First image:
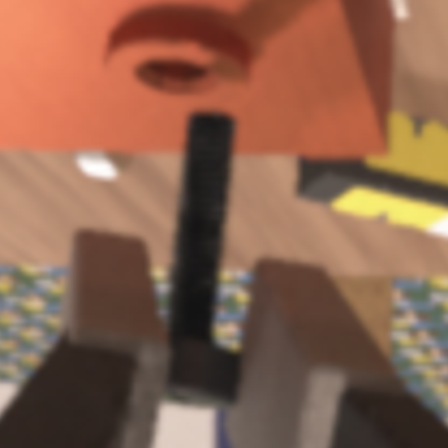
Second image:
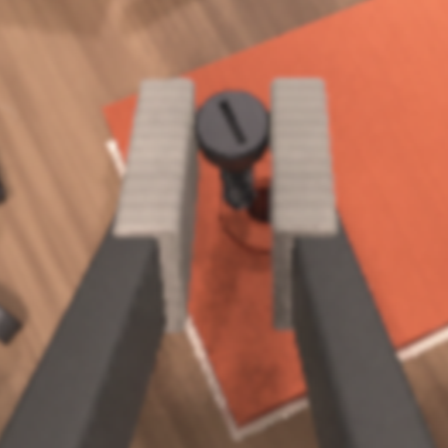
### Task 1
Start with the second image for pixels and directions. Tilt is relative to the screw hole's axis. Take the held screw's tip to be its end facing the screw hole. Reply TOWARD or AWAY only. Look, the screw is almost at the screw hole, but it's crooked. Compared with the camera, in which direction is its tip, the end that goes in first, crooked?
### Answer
TOWARD

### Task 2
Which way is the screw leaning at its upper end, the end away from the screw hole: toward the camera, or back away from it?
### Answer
Back away from it

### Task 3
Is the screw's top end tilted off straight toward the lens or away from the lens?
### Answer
Away from the lens, 4 degrees.

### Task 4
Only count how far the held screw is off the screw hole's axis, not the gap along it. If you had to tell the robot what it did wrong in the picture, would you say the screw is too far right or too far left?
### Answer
I'd say it's too far left.

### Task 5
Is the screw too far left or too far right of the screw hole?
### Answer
left

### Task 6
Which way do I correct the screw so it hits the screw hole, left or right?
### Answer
right
